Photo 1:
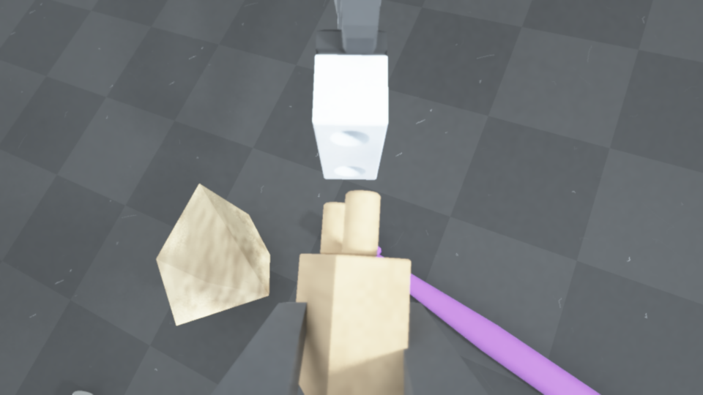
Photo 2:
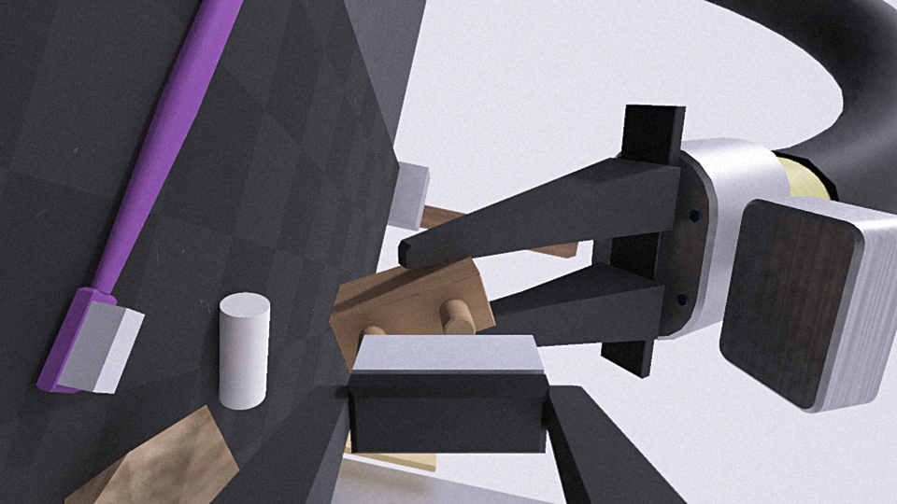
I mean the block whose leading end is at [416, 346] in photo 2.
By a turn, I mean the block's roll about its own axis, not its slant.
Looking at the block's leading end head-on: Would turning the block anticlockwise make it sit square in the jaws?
No
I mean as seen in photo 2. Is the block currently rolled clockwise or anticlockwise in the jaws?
Anticlockwise
